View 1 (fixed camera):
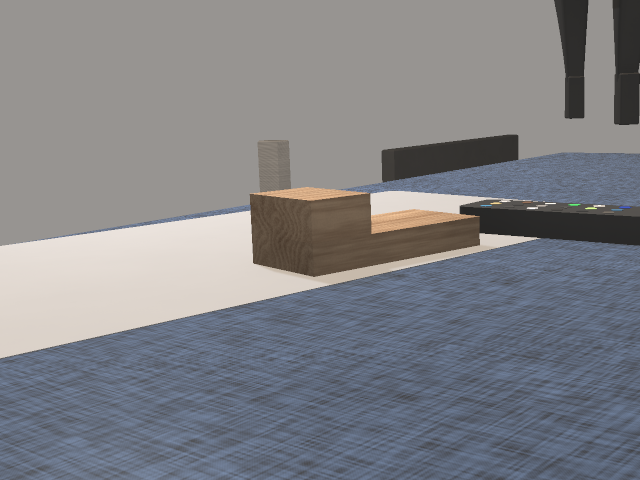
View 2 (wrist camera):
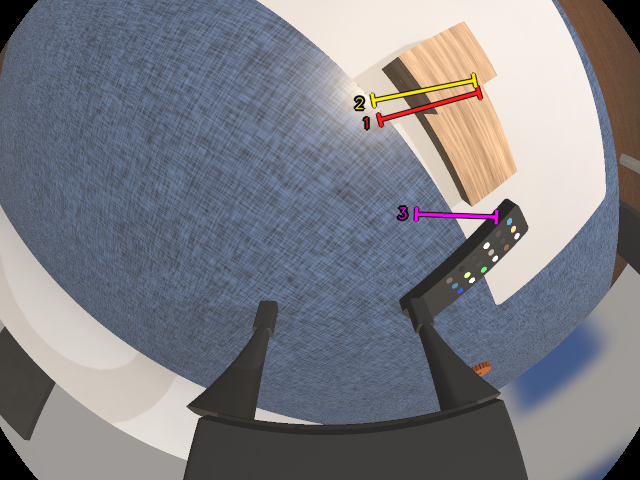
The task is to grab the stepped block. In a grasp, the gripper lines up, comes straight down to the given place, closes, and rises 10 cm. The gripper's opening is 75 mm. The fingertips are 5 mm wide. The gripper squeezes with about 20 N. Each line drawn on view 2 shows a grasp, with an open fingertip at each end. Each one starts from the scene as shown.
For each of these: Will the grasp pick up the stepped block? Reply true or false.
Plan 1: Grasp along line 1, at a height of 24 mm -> false
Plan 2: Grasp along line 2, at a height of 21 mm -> false
